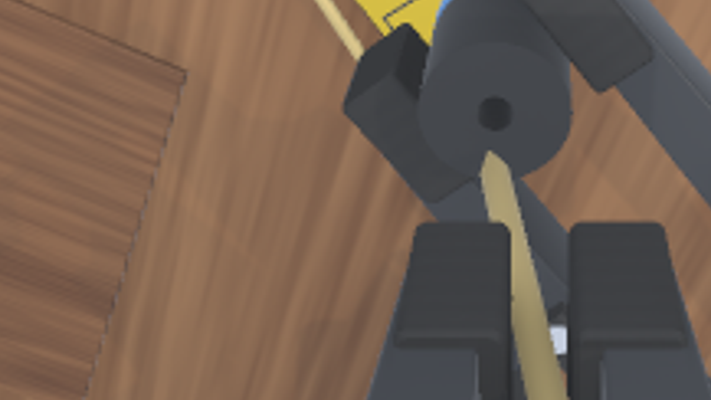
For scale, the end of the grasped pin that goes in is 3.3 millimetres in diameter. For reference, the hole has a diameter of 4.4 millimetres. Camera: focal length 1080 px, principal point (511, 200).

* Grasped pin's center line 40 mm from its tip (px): (542, 376)

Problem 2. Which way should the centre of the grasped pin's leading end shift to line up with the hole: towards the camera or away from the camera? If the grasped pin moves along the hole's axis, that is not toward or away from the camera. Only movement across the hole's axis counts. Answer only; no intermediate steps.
Towards

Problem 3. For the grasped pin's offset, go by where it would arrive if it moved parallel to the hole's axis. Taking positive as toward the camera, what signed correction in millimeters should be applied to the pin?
+4.6 mm
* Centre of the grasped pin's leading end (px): (489, 152)
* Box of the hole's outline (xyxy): [476, 97, 513, 130]
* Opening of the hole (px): (495, 113)
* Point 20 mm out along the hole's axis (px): (488, 205)
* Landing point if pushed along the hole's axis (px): (490, 148)
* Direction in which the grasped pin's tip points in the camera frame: [-0.13, -0.53, 0.84]
